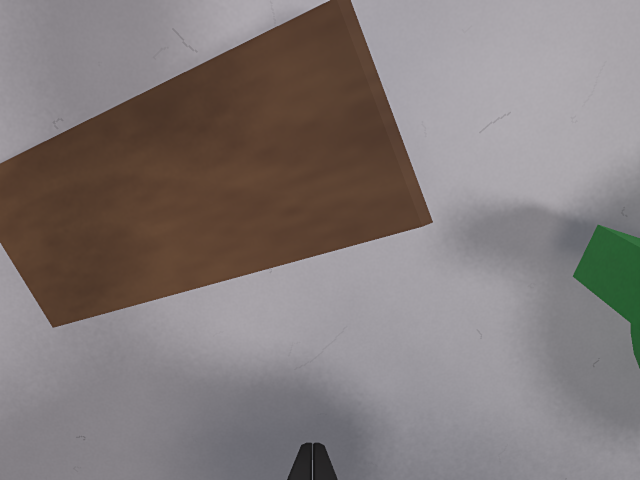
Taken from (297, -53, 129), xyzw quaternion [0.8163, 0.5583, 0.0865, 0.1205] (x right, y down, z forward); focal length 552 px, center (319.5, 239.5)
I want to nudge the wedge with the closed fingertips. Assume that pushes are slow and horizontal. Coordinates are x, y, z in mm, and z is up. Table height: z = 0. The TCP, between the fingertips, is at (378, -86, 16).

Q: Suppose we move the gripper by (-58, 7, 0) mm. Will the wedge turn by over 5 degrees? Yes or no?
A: No

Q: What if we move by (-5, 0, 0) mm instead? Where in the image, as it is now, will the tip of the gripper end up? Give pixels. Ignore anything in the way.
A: (305, 432)

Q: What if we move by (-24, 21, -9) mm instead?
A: (356, 318)
